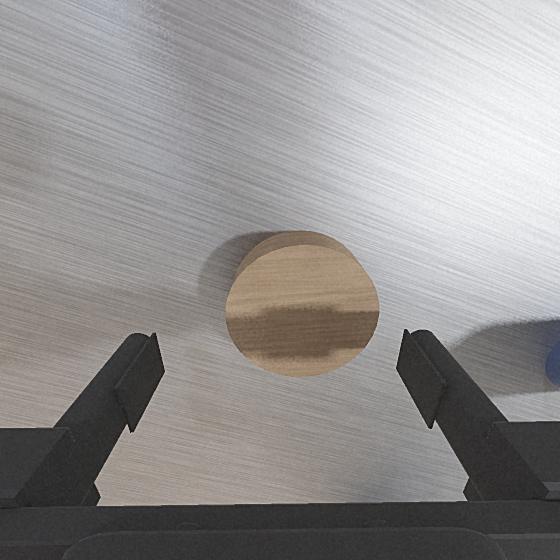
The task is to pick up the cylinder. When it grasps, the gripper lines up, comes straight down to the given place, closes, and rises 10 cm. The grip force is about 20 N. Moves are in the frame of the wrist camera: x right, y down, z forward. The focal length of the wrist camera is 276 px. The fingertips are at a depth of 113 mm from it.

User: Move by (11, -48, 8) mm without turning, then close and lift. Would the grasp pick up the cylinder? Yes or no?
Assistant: No
